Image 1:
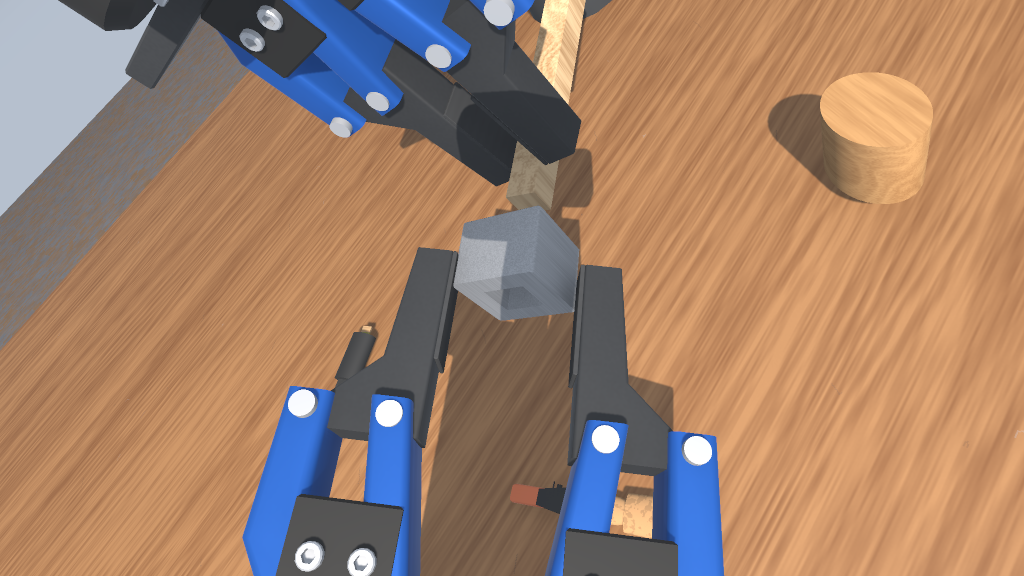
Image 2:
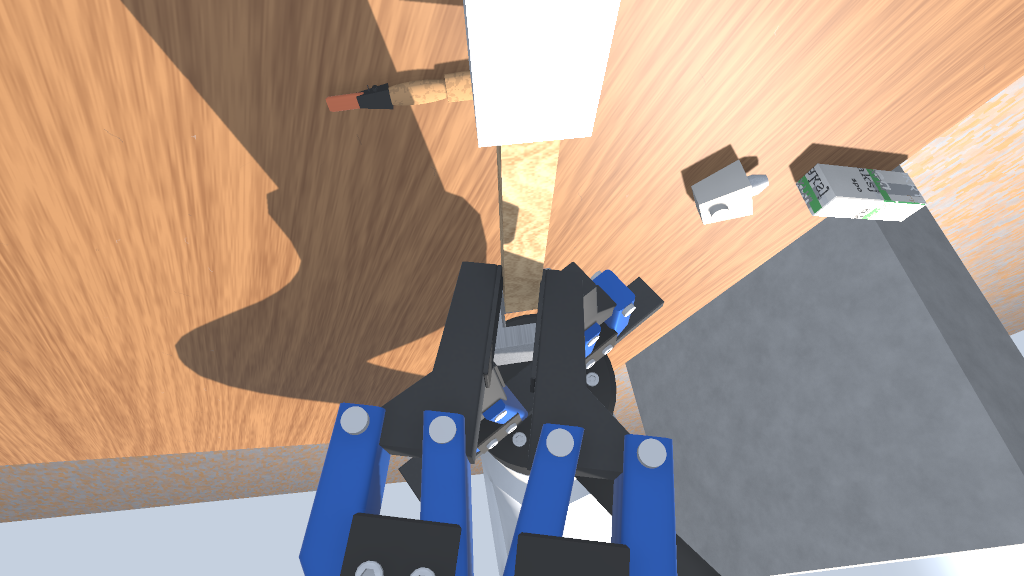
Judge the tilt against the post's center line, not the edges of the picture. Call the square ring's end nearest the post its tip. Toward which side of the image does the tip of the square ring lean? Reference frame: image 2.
Left
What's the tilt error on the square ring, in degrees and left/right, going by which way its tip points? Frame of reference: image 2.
5° left
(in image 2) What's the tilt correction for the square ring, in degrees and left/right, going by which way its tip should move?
5° right
